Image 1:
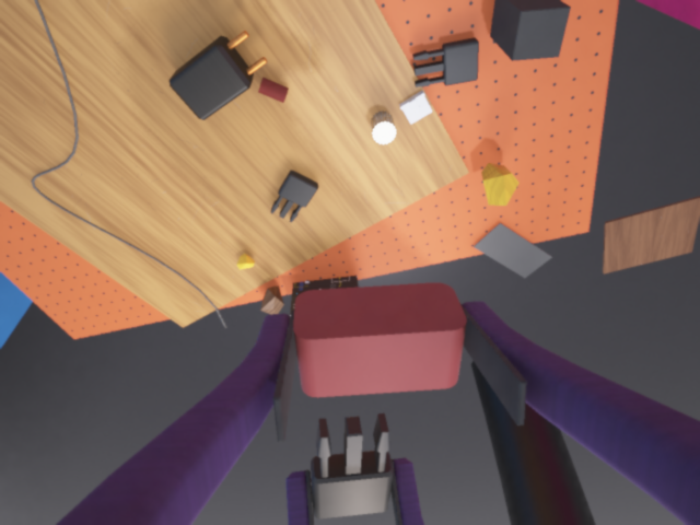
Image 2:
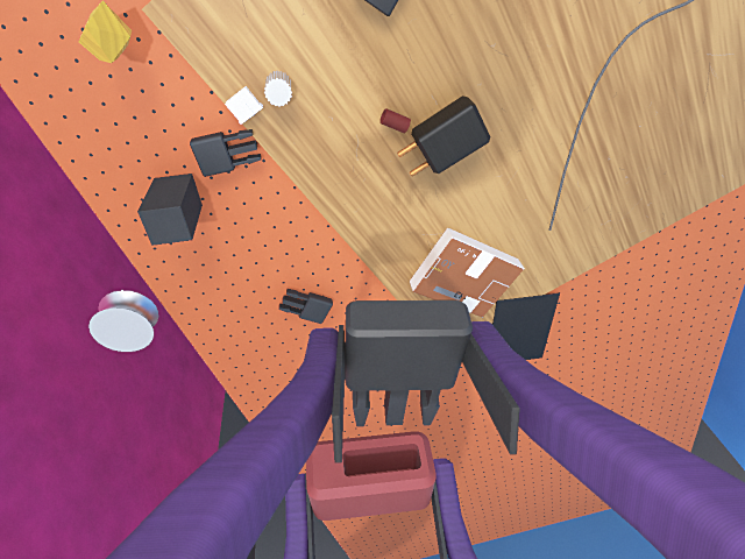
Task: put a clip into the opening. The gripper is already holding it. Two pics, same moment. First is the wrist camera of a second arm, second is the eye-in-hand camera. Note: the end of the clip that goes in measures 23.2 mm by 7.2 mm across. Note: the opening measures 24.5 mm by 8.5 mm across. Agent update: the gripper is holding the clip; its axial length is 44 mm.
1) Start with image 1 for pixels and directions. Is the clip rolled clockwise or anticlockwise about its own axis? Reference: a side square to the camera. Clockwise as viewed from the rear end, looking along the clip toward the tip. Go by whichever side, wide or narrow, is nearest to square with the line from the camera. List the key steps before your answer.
Across its tip, its midline runs from (319, 428) to (386, 422)
Square to the camera, that would run from (319, 423) to (387, 427)
So it's rolled about 10° clockwise
=> Clockwise
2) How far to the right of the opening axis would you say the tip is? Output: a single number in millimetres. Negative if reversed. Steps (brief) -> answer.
Tip at (353, 425), opening at (363, 372)
Gap along the axis ≈ 25.2 mm
Pushed straight in, it lands at (351, 367)
Its miss has a component of 12.1 px to the left
Scale that way ≈ 3.64 px/mm
Offset = 12.1 / 3.64 = 3.3 mm
=> -3.3
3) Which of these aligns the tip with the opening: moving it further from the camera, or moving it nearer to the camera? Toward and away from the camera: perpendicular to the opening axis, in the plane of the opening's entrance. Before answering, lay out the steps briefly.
Image 1: tip at (353, 425), opening at (363, 372)
Image 2: tip at (392, 414), opening at (381, 459)
Let g be the gap along the axis, d the offset away from image 1's camera, and s the offset to the right in image 1
s ≈ -3.3 mm
In image 1 it looks 15.8 mm out along the axis: 0.68 g - 0.73 d - 0.01 s = 15.8
In image 2 it looks 12.2 mm out along the axis: 0.39 g + 0.9 d - 0.18 s = 12.2
Solving: g = 25.3 mm, d = 1.9 mm
=> Nearer
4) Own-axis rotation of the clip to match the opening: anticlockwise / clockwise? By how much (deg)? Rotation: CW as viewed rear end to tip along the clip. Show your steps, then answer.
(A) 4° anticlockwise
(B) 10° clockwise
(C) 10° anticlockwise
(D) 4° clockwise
Across its tip, its midline runs from (319, 428) to (386, 422)
Matched to the opening, that would run from (319, 426) to (387, 424)
So it's rolled about 4° clockwise
=> A
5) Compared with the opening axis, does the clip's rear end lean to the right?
No
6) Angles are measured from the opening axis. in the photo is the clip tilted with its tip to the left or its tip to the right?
right
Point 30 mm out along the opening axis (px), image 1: (364, 440)
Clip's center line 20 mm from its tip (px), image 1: (351, 463)
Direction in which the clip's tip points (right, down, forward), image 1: [0.02, -0.83, -0.55]
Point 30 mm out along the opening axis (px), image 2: (382, 413)
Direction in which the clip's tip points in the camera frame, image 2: [-0.04, 0.68, 0.73]
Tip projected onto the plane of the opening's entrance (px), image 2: (390, 452)
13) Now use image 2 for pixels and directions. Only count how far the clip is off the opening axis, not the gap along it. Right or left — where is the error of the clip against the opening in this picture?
Right
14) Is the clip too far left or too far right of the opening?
right
